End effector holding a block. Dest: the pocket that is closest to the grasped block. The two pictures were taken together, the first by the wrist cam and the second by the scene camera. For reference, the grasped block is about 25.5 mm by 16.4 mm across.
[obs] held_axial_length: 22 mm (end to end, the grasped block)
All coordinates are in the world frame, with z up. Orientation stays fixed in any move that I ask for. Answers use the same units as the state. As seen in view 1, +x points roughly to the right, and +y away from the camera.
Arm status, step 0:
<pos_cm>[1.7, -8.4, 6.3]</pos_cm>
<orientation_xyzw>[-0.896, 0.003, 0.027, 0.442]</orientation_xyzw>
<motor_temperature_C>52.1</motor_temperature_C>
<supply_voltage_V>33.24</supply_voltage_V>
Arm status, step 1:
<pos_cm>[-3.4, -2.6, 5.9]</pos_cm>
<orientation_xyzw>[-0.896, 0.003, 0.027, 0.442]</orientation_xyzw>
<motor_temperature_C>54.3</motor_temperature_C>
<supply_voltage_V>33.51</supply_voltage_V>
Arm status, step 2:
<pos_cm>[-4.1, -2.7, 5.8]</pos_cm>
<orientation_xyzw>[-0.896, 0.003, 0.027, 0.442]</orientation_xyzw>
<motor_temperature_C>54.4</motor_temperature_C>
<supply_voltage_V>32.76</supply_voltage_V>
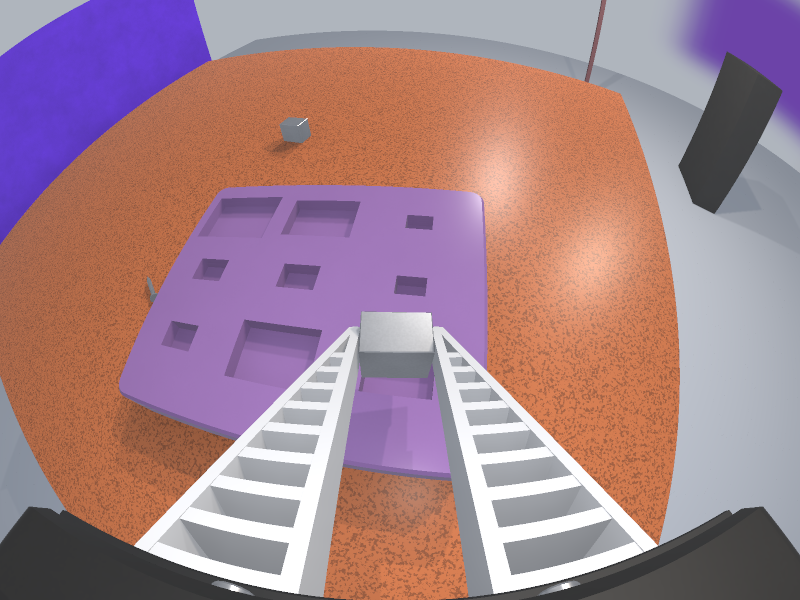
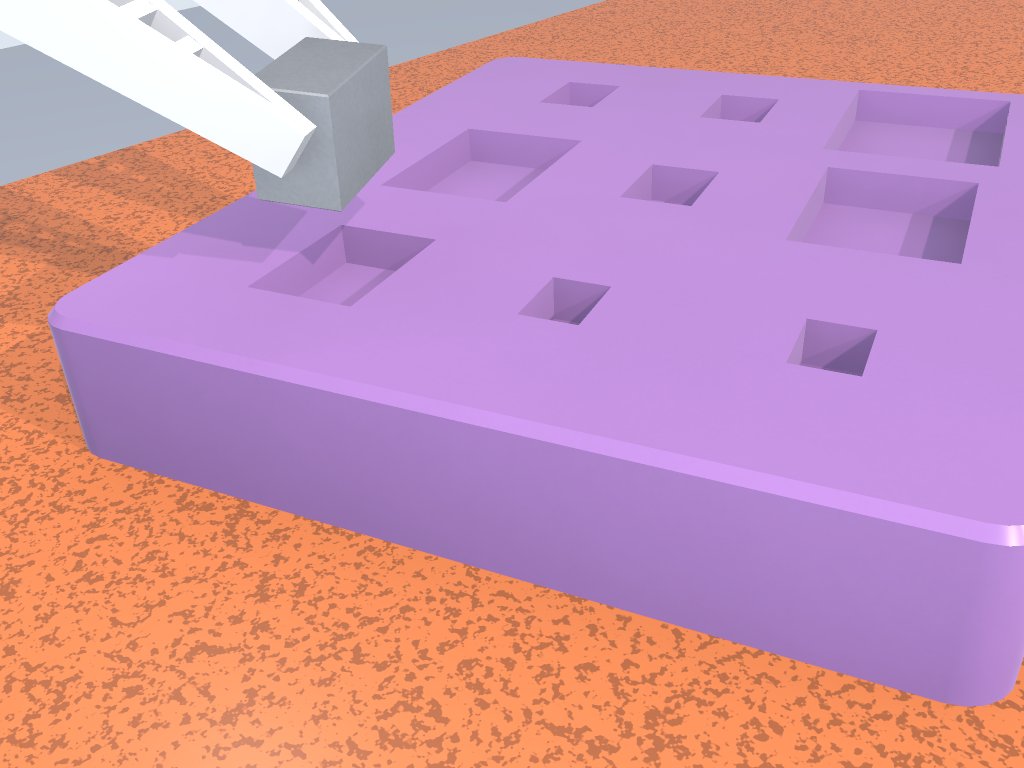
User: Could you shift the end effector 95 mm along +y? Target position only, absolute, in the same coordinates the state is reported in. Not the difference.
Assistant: [-4.1, 6.8, 5.8]
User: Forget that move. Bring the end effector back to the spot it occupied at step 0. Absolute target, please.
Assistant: [1.7, -8.4, 6.3]
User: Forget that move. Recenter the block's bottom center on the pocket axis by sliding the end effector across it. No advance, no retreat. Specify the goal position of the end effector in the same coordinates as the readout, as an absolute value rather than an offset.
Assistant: [-4.0, -2.6, 5.8]
